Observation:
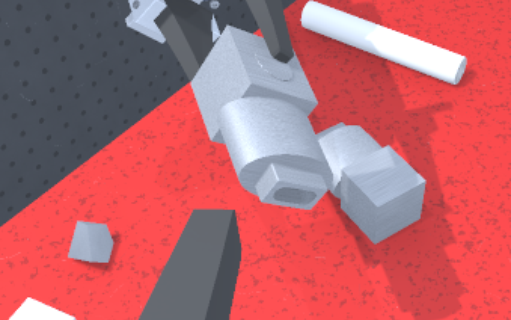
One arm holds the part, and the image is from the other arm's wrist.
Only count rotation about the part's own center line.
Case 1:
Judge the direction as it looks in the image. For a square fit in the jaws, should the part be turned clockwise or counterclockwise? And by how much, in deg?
Clockwise, 11°
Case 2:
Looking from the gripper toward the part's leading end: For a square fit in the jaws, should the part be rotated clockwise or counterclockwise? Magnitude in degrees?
Counterclockwise, 11°
